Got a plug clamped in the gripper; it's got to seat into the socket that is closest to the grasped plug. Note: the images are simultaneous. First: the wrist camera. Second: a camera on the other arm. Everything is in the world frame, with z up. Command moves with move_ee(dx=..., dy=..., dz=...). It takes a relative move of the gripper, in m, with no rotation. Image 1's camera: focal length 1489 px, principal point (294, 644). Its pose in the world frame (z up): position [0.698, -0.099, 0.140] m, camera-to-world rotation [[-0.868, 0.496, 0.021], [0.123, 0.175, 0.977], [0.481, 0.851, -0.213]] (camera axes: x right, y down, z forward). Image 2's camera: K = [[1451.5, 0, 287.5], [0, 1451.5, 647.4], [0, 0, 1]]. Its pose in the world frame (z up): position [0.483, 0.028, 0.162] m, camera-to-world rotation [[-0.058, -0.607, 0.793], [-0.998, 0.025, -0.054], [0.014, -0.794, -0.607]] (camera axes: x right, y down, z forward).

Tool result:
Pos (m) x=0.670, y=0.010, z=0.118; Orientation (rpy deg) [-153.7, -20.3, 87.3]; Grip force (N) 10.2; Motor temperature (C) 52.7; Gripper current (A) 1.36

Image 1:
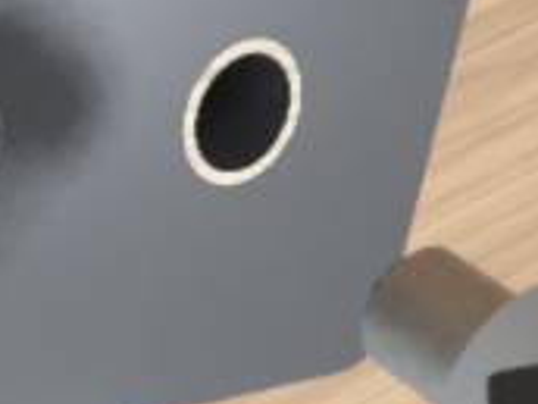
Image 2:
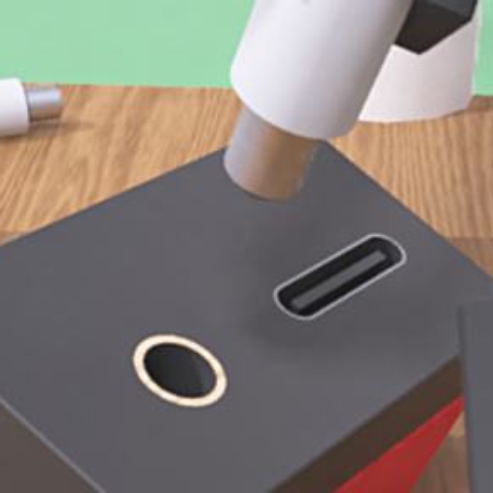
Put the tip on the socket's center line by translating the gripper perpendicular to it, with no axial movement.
move_ee(dx=-0.006, dy=0.001, dz=-0.001)
